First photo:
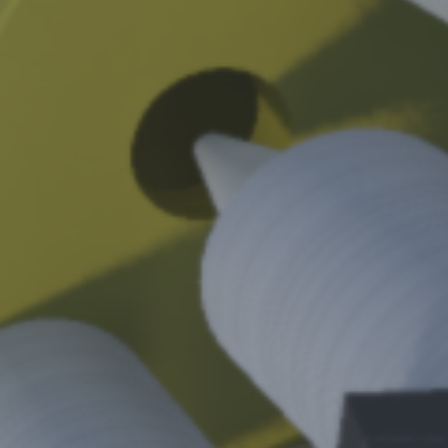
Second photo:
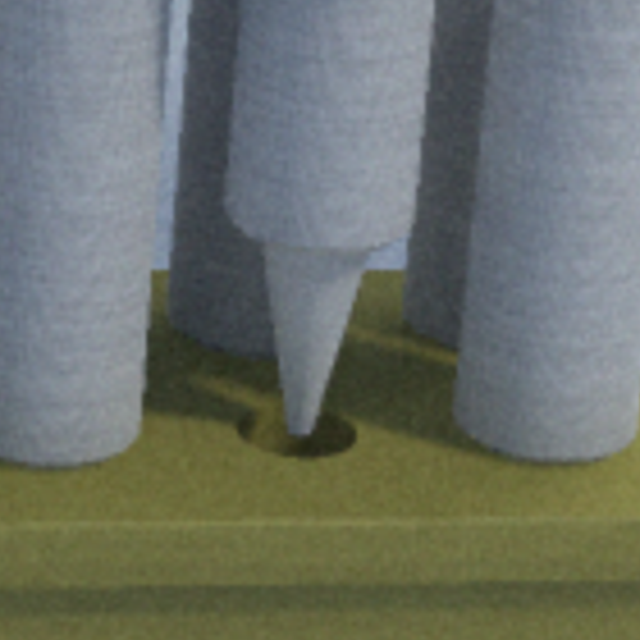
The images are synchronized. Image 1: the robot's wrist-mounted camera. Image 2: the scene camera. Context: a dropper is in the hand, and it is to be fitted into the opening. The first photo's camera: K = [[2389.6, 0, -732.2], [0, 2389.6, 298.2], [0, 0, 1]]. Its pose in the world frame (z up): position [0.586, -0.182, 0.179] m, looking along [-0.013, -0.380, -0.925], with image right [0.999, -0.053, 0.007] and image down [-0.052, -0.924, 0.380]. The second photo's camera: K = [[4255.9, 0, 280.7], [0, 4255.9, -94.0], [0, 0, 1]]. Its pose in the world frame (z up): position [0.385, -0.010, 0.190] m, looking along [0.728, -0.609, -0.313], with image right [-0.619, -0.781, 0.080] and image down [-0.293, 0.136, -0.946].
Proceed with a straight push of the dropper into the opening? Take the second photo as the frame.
Yes. It's lined up and straight, so guide it straight in.
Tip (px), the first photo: x=210, y=148
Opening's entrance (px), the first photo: x=211, y=145
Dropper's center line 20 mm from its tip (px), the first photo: x=334, y=255
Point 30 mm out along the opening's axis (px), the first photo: x=411, y=317
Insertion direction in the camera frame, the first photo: [-0.01, -0.38, 0.93]
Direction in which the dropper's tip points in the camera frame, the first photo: [-0.01, -0.38, 0.93]
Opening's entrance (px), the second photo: x=297, y=431
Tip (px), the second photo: x=299, y=430
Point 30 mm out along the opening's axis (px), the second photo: x=324, y=119
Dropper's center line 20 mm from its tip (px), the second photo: x=317, y=223
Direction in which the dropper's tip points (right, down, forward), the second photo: [-0.08, 0.95, 0.31]
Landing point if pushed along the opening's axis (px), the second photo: x=299, y=431
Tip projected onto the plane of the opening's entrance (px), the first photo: x=209, y=147

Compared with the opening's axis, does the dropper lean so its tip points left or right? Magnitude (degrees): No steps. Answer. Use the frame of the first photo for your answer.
0 deg
